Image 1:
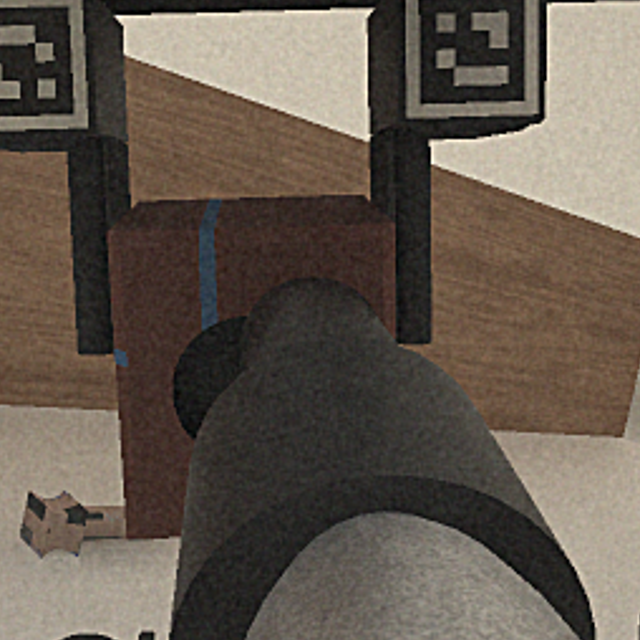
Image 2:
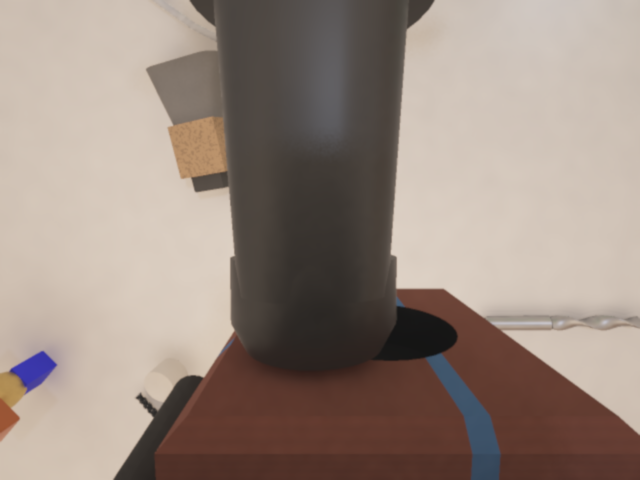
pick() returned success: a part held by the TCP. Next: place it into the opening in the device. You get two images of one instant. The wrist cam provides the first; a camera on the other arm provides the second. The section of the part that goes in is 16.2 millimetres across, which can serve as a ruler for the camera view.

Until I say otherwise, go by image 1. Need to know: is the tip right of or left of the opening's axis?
right
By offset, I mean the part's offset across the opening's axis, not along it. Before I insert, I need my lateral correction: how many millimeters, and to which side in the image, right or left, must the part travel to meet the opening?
7.8 mm, left
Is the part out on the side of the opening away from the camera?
No
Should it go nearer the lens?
No
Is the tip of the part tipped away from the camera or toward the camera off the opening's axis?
toward
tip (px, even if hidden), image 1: (309, 337)
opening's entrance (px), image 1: (249, 390)
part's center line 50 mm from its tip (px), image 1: (368, 608)
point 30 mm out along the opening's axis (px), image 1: (249, 505)
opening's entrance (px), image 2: (375, 326)
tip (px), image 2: (313, 342)
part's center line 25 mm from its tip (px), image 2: (312, 89)
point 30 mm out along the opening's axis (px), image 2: (380, 60)
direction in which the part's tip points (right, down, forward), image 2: [0.00, 1.00, 0.05]
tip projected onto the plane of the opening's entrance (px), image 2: (314, 348)
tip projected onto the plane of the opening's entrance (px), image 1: (309, 336)
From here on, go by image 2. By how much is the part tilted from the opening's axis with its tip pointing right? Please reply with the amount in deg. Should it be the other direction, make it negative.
1
